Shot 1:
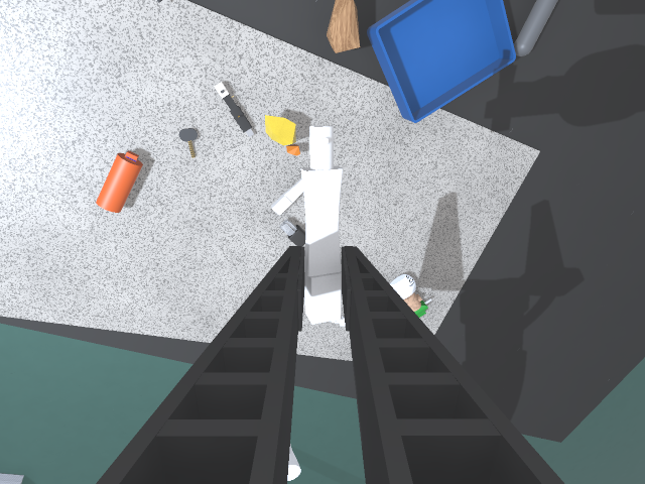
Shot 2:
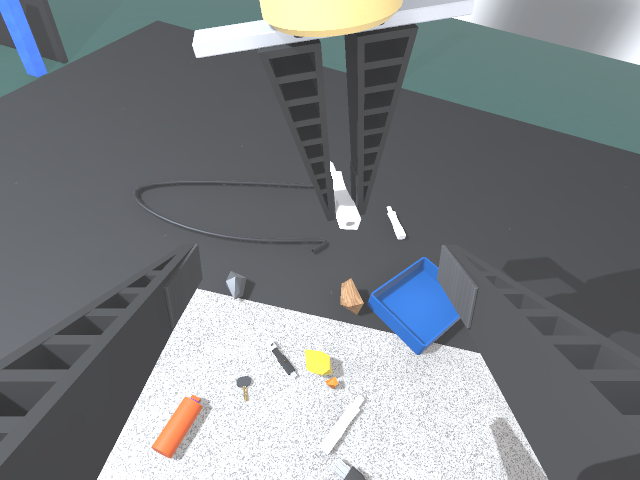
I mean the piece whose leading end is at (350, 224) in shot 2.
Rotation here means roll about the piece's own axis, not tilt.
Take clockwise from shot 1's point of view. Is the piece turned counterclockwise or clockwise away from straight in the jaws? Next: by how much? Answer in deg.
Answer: 18° counterclockwise
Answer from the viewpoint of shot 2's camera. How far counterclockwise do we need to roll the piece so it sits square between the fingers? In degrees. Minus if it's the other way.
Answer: 18
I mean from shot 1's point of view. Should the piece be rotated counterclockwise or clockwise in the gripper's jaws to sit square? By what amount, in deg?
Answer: 18° clockwise
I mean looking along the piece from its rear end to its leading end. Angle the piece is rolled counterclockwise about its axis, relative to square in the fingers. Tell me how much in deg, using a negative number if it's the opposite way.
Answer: 18
